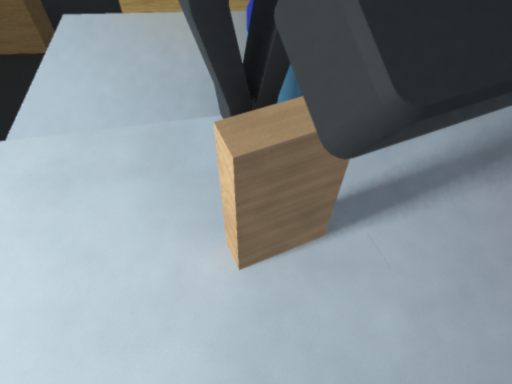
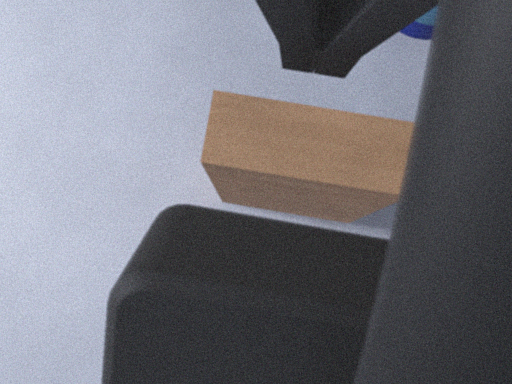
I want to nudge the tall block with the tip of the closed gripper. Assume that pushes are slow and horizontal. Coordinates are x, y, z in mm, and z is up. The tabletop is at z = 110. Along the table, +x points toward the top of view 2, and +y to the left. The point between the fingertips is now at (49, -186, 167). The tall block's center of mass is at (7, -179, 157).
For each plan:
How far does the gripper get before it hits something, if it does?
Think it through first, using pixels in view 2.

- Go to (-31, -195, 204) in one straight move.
Path of the gripper's tip: (318, 44) to (377, 287)
Height above the table: 57 mm to 94 mm
After 27 mm, a finger hits the tall block at (289, 104).
Answer: About 27 mm
